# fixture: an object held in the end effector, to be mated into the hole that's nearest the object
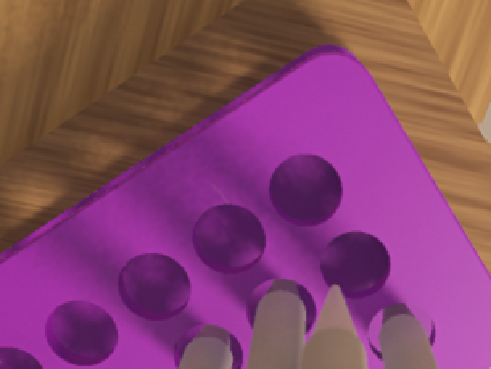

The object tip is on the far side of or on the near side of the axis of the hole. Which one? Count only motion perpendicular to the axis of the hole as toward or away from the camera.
Far side
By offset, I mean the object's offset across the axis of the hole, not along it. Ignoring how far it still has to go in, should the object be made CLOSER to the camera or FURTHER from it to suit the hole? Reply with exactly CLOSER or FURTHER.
CLOSER
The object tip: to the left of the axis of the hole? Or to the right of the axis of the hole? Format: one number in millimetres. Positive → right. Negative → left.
-4.3
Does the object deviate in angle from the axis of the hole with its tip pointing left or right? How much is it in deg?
2 degrees right
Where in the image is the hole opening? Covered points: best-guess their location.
(355, 265)
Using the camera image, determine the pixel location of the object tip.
(335, 289)
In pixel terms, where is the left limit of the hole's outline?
(320, 269)
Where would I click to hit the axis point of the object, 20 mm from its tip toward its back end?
(334, 329)
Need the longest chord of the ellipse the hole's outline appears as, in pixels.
70
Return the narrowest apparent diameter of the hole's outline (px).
67
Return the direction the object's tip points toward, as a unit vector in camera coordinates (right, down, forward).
[-0.06, -0.36, 0.93]
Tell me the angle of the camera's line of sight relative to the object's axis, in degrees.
18
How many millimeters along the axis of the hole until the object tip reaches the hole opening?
8.3 mm
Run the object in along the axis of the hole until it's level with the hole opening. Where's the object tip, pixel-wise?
(333, 275)
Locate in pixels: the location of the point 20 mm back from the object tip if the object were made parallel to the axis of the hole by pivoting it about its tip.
(338, 329)
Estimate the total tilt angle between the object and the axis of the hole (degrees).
2
